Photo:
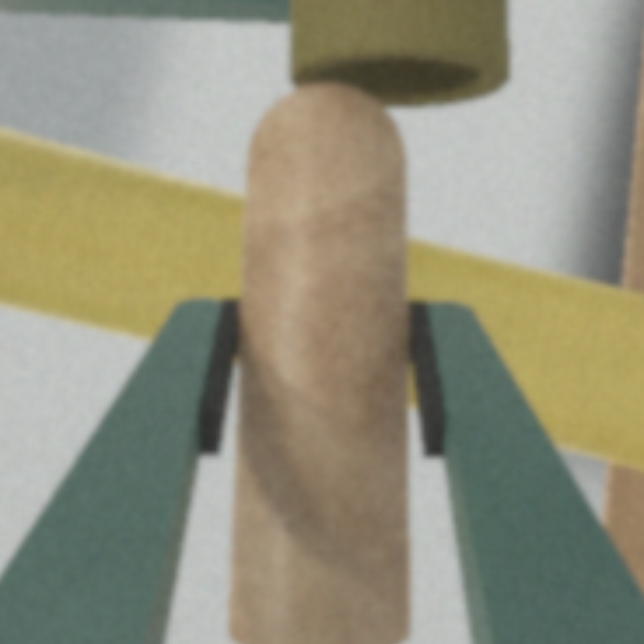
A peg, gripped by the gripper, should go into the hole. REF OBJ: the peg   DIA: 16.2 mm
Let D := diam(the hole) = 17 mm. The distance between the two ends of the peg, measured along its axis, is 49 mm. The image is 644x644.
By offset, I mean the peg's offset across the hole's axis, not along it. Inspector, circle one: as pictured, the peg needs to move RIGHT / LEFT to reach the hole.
Right
